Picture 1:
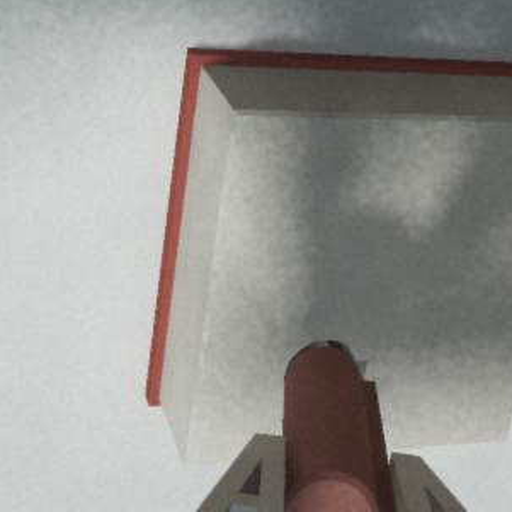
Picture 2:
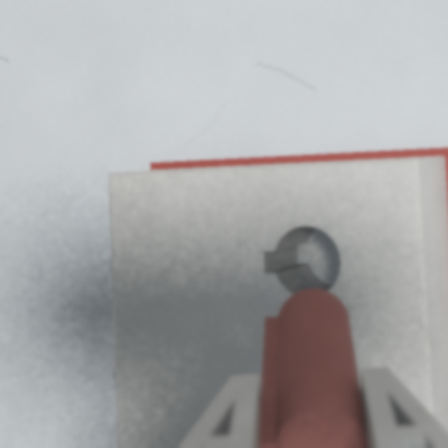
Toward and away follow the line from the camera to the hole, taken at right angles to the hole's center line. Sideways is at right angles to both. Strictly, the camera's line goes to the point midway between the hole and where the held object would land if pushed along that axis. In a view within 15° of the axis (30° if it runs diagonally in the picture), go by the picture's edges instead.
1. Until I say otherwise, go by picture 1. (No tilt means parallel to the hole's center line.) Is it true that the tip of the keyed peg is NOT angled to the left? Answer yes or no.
yes
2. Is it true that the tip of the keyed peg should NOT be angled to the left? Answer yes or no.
no
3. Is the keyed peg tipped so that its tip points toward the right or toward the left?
Its tip points toward the right.
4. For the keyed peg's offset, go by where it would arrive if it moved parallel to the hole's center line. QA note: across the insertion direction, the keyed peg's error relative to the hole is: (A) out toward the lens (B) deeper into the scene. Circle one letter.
A
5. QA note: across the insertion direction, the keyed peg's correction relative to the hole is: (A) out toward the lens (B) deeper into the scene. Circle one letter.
B
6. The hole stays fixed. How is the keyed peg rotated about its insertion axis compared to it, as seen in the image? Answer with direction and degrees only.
clockwise 2 degrees
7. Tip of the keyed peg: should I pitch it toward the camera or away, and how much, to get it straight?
Toward, 22°
